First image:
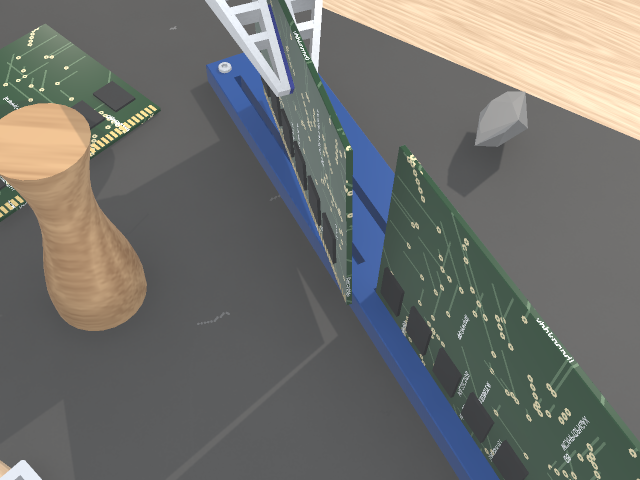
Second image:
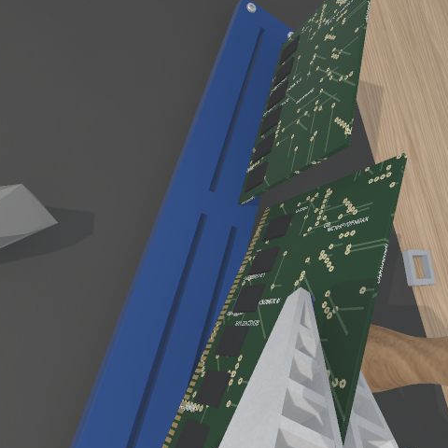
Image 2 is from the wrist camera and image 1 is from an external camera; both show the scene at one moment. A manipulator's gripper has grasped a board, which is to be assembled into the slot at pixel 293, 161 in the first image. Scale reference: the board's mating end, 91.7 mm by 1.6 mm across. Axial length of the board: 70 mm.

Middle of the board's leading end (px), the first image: (303, 187)
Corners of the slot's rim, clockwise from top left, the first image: (235, 79), (241, 77), (363, 258), (355, 261)
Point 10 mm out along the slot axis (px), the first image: (293, 141)
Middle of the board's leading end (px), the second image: (221, 313)
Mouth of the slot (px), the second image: (200, 351)
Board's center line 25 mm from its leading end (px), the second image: (261, 311)
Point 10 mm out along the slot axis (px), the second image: (213, 352)
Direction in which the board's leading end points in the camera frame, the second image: [-0.60, 0.26, 0.75]
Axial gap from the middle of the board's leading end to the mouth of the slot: 2.1 mm
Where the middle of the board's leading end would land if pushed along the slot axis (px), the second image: (219, 314)
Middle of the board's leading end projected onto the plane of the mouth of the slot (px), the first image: (303, 191)

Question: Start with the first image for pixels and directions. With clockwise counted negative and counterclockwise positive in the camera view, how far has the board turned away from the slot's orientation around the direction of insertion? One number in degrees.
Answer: -10°

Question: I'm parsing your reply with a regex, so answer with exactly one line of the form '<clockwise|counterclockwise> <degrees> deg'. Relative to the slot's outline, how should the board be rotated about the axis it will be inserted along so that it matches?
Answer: counterclockwise 10 deg

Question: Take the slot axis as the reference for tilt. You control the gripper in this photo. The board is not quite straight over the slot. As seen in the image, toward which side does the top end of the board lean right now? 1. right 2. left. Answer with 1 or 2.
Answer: 2

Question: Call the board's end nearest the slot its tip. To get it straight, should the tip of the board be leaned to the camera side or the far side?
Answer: Lean it 2° to the camera side.

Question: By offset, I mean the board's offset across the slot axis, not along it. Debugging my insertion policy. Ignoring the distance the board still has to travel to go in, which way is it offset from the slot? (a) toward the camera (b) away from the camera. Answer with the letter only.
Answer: a

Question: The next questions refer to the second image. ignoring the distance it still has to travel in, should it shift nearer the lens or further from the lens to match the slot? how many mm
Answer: nearer the lens, 6.5 mm
